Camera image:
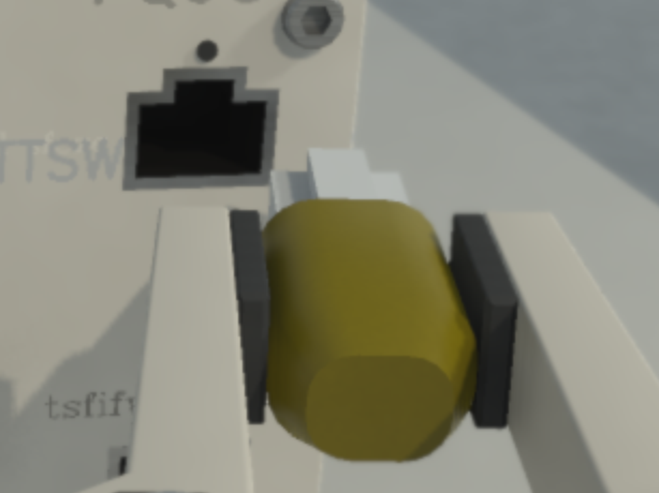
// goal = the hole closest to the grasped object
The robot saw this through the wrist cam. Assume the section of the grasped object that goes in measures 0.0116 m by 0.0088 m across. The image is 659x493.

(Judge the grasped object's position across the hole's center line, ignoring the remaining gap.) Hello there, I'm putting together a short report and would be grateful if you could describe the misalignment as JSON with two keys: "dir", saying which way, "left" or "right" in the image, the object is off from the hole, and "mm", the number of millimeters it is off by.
{"dir": "right", "mm": 10}
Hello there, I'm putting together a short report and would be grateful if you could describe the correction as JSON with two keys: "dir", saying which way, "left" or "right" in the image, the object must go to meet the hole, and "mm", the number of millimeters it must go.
{"dir": "left", "mm": 10}
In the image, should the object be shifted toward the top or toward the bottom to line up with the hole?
Toward the top
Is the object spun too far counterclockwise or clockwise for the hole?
Counterclockwise
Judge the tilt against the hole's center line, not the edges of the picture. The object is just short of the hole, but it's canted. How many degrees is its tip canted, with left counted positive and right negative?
-14°
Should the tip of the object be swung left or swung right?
It should be swung left.
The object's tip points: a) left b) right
b
